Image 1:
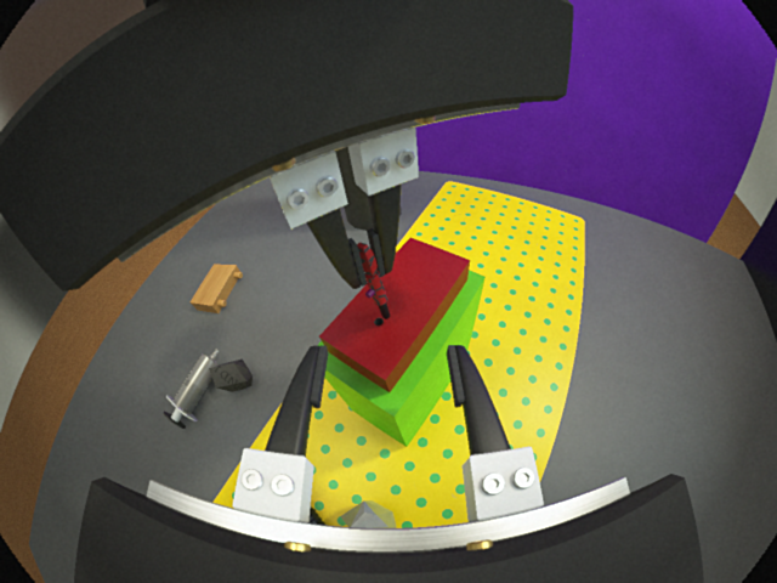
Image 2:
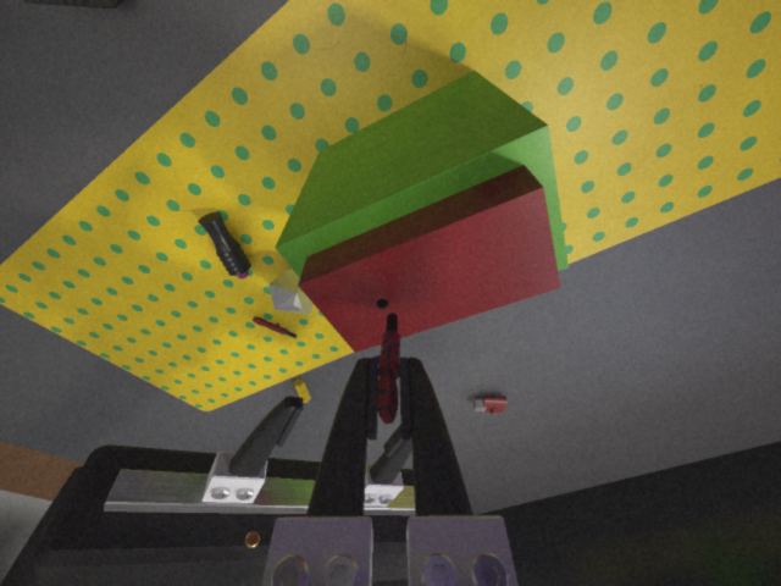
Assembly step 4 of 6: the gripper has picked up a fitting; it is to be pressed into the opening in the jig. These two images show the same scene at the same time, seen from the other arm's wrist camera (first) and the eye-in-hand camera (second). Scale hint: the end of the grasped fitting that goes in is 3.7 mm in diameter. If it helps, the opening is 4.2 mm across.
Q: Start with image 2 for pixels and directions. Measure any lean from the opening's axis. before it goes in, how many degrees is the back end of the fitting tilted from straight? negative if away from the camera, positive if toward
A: +7°

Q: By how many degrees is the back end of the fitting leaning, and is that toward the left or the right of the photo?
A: 3°, toward the left.

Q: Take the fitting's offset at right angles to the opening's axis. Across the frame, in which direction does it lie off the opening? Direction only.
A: right

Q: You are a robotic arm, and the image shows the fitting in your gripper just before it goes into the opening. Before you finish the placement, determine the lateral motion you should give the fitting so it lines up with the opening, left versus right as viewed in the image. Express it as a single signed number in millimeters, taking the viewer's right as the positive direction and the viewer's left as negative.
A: -3 mm

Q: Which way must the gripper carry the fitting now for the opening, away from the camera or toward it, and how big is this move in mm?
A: Toward the camera, 2 mm.

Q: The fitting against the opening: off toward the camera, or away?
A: away

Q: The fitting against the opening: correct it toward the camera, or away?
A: toward the camera
